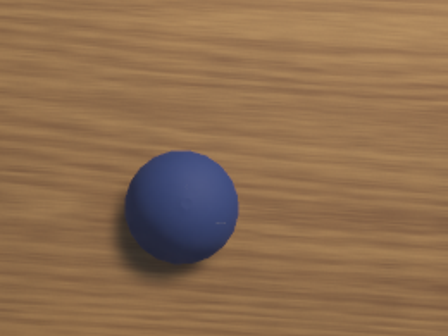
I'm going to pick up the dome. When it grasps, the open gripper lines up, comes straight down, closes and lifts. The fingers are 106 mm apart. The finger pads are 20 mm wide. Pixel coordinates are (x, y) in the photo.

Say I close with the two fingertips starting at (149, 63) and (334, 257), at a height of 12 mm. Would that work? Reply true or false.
false
